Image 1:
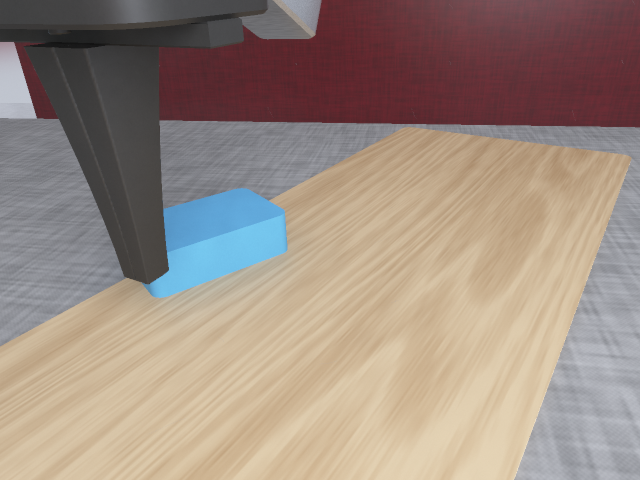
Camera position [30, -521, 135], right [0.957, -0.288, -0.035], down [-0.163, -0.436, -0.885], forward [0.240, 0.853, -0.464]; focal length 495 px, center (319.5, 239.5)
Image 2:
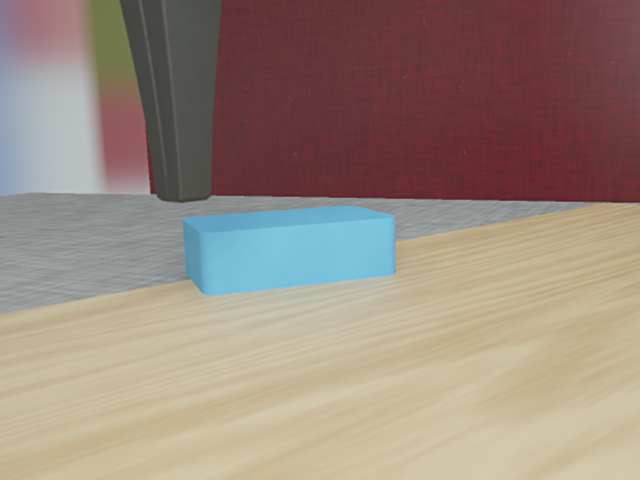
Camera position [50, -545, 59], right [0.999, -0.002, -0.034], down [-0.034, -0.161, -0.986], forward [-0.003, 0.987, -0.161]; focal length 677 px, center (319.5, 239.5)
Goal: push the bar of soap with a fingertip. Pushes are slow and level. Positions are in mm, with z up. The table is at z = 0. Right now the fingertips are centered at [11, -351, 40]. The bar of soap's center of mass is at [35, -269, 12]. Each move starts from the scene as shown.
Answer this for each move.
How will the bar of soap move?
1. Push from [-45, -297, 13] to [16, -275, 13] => It slides along with almost no turn.
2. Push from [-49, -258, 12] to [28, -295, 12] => It slides, and turns counterclockwise by about 30° (seen from above).
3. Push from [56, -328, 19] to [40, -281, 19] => It slides along with almost no turn.
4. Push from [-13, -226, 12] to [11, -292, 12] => It slides, and turns counterclockwise by about 45° (seen from above).
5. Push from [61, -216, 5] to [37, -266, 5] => It slides, and turns clockwise by about 20° (seen from above).
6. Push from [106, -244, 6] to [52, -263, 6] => It slides along with almost no turn.
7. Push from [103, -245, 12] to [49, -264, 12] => It slides along with almost no turn.
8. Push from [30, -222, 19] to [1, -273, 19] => It slides, and turns counterclockwise by about 25° (seen from above).
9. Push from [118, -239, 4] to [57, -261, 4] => It slides along with almost no turn.
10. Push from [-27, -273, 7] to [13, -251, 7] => It slides, and turns clockwise by about 25° (seen from above).
